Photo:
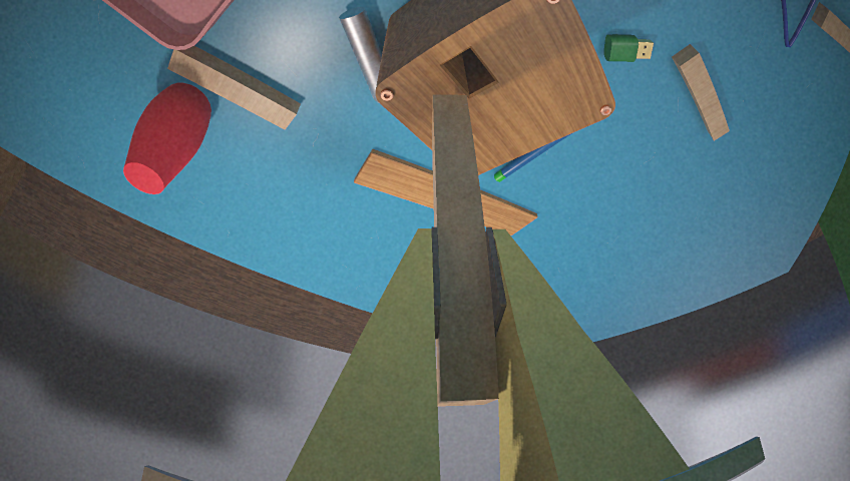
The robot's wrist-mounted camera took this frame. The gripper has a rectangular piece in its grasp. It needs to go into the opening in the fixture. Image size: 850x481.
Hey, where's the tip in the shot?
(448, 114)
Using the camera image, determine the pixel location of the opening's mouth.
(470, 73)
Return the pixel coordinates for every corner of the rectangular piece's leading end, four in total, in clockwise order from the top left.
(432, 94), (466, 95), (462, 132), (431, 131)
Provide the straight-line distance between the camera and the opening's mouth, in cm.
13.3 cm
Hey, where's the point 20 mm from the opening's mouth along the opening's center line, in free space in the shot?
(476, 105)
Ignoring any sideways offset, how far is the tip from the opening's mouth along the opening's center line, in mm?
14 mm
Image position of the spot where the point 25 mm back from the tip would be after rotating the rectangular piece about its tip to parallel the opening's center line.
(452, 164)
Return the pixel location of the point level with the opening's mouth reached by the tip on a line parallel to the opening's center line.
(446, 92)
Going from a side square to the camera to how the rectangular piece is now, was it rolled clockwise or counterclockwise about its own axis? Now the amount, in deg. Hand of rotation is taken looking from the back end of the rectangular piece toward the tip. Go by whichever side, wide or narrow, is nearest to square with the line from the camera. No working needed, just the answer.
clockwise, 7°
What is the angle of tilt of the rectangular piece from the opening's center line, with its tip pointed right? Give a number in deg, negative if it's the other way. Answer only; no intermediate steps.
0
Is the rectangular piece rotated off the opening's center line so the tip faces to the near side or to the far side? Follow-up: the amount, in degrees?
0°
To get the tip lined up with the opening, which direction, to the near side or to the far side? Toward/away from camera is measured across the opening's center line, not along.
near side
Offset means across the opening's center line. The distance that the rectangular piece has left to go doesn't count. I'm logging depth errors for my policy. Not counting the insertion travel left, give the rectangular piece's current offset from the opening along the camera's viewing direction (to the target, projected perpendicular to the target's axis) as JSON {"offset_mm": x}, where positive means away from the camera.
{"offset_mm": 7}
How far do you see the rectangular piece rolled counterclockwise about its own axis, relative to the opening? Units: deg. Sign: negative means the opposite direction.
-38
